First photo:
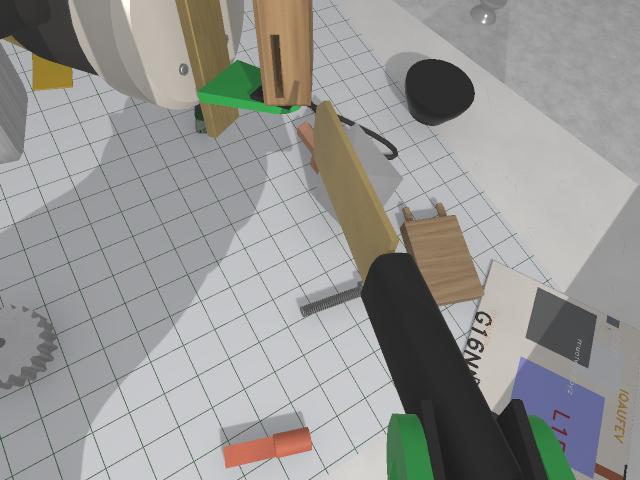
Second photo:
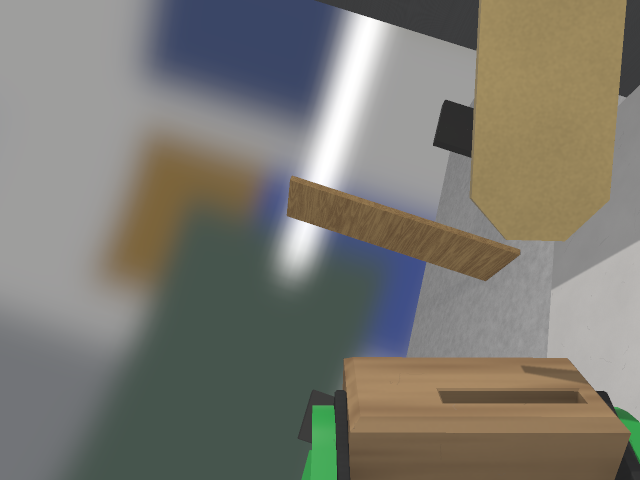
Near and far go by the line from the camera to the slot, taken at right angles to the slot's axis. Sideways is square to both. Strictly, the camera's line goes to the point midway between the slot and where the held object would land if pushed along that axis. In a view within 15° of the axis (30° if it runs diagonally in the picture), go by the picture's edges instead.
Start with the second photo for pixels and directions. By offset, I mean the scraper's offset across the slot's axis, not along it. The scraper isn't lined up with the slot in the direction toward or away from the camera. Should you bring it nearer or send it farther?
Nearer
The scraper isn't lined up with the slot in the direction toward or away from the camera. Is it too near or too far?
Too far
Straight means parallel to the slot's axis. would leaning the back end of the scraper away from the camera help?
no
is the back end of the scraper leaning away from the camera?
yes
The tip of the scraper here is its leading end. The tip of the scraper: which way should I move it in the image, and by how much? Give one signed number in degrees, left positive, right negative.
7.3°
